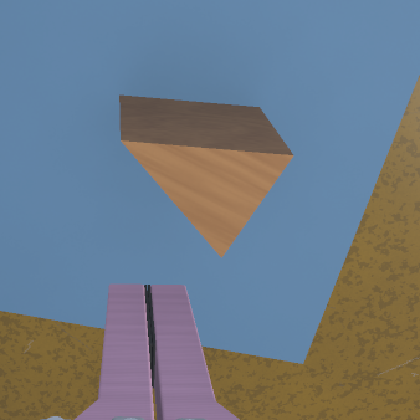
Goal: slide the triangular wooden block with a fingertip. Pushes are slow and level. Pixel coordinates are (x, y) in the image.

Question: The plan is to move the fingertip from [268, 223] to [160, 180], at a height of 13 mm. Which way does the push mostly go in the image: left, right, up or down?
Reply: left

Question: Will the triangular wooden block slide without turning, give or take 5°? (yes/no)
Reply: no
